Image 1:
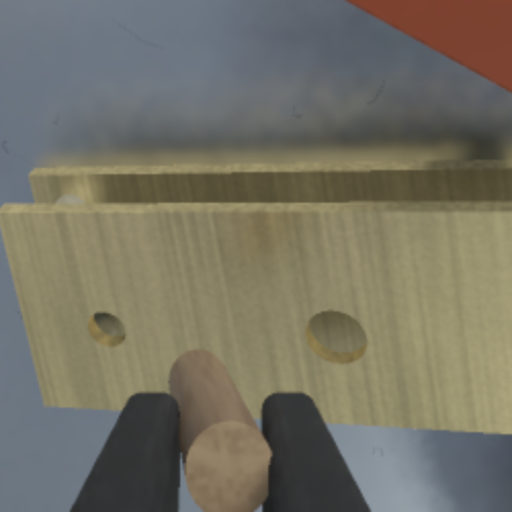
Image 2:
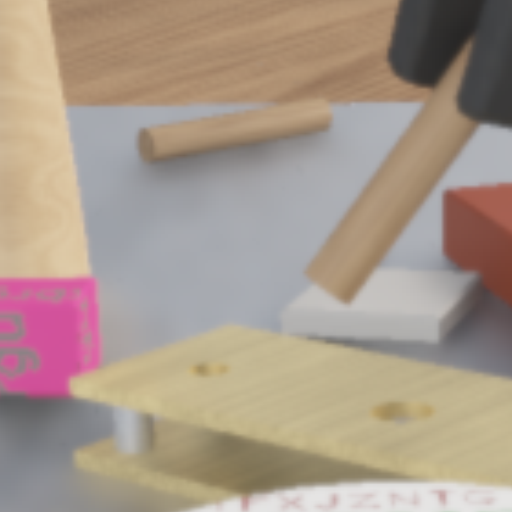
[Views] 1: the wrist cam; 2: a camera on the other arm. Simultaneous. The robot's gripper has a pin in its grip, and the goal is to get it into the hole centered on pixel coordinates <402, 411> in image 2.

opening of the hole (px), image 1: [336, 337]
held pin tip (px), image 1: [198, 381]
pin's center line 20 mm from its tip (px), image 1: [209, 414]
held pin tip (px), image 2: [326, 289]
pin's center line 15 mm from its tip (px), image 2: [402, 184]
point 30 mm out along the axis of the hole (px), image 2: [401, 153]
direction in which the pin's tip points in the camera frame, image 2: [-0.57, 0.78, 0.28]
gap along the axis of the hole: 12.0 mm
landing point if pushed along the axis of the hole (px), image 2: [328, 386]
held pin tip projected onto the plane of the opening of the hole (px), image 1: [225, 314]
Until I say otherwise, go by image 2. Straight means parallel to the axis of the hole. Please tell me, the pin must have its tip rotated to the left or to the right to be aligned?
To the right.
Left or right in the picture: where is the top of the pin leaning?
Right
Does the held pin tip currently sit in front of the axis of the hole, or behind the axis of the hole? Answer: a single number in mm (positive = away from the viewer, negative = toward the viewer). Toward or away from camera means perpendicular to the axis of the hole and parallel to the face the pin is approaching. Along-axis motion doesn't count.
+10.9
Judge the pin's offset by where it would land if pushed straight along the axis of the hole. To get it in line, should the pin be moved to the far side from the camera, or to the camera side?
To the camera side, 10.9 mm.
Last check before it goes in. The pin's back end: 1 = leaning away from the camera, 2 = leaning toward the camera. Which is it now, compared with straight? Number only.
1
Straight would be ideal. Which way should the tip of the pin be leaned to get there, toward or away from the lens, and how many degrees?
Away from the lens, 9°
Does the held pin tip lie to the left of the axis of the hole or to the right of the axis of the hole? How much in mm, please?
8.8 mm left
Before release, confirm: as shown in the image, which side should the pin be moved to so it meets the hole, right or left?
Right
